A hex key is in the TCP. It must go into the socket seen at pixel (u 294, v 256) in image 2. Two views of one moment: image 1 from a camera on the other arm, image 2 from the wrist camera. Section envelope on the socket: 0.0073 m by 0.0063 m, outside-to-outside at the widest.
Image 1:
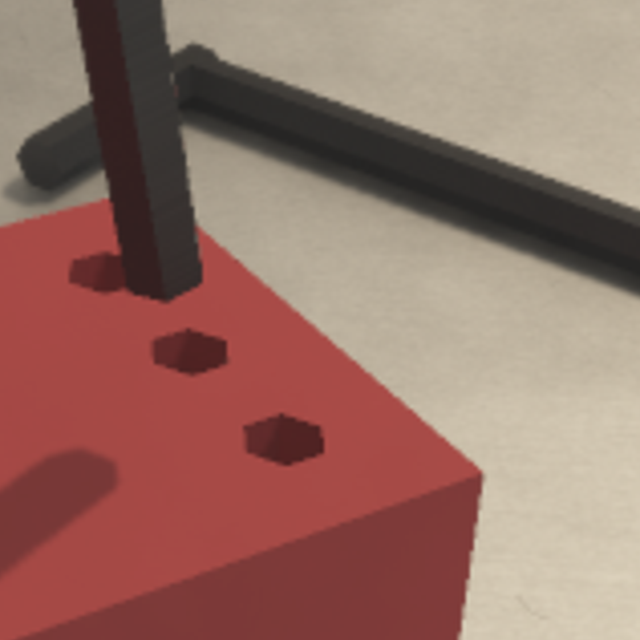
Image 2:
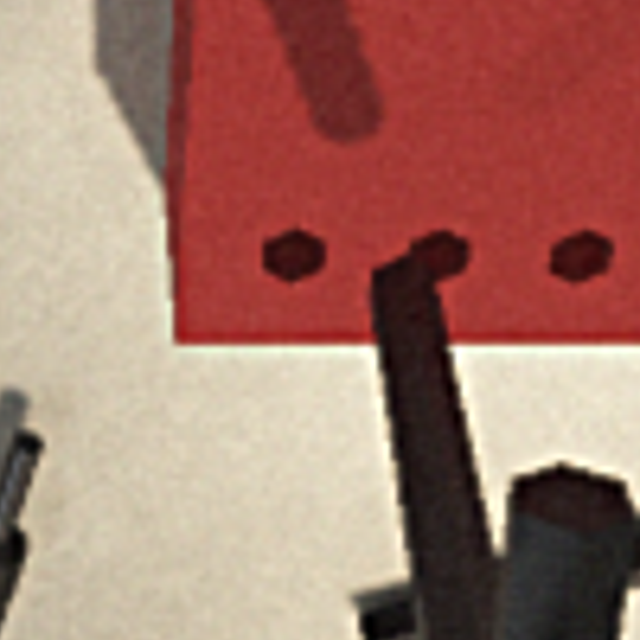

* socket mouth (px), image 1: [284, 439]
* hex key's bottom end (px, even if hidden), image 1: [164, 277]
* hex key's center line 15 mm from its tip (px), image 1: [139, 124]
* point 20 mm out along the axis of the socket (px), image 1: [301, 222]
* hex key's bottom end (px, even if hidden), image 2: [401, 285]
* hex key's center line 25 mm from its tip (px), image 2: [425, 419]
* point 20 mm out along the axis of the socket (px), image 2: [314, 392]
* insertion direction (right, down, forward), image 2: [-0.06, -0.65, 0.76]
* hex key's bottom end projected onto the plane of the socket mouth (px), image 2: [383, 202]
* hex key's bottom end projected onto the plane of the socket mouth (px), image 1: [160, 410]
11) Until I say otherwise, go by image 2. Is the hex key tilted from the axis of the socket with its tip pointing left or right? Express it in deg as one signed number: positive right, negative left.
1.2
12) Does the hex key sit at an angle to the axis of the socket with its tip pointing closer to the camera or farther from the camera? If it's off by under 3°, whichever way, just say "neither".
farther
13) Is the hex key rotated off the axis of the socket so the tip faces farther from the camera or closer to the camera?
farther
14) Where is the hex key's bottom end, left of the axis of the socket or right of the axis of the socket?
right
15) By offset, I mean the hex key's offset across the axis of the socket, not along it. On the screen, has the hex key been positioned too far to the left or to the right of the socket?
It has been positioned too far to the right.
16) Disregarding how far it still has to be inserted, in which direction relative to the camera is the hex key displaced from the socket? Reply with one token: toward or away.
toward
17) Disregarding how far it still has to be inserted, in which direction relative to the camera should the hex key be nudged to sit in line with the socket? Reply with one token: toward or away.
away
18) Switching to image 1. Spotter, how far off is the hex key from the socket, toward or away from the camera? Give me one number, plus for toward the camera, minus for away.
-3.1 mm
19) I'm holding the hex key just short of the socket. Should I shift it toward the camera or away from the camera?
I should shift it toward the camera.
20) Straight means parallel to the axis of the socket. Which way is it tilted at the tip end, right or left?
right
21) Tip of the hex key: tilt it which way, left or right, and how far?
8.4° to the left
